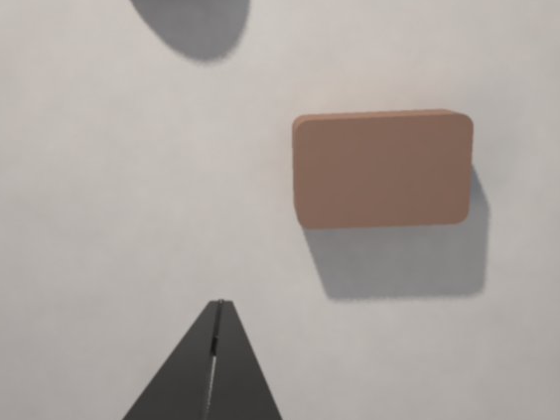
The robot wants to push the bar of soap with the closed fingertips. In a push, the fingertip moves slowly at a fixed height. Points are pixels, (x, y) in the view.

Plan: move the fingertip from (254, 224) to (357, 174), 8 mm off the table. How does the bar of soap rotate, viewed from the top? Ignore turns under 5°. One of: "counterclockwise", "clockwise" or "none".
none
